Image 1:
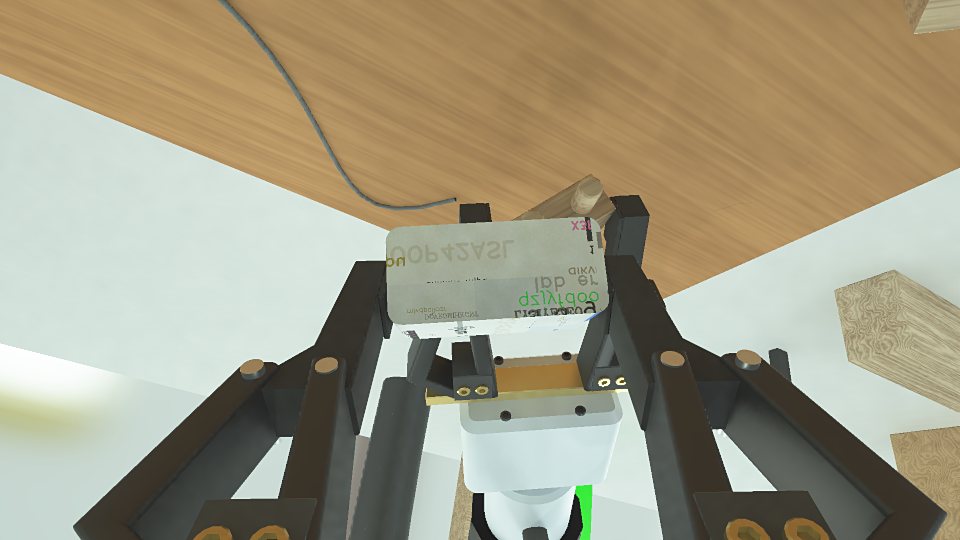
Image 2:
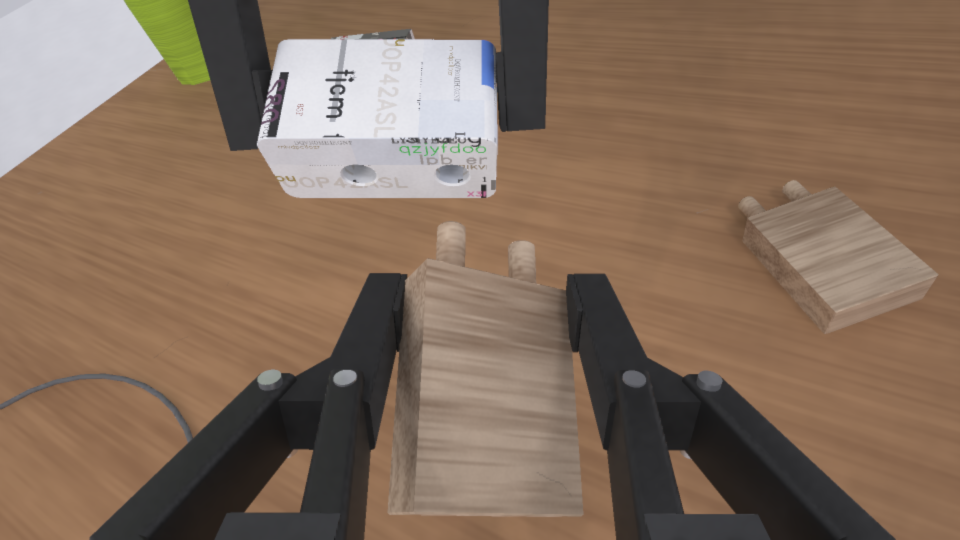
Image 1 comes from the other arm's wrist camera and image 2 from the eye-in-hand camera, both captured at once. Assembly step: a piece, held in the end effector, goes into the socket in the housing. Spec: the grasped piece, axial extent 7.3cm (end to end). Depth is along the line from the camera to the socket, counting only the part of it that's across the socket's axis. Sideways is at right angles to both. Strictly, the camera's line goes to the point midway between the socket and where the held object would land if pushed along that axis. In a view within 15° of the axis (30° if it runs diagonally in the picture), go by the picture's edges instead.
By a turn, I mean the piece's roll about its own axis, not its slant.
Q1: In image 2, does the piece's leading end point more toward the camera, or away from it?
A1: away

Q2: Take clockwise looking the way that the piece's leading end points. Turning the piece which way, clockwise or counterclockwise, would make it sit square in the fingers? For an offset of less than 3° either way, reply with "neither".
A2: counterclockwise

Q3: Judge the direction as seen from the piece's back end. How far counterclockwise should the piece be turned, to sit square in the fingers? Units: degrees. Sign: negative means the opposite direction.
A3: 28.2

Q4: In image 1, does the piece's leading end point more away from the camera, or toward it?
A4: toward

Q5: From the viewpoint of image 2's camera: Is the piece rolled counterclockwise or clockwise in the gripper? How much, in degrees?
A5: clockwise, 28.2°
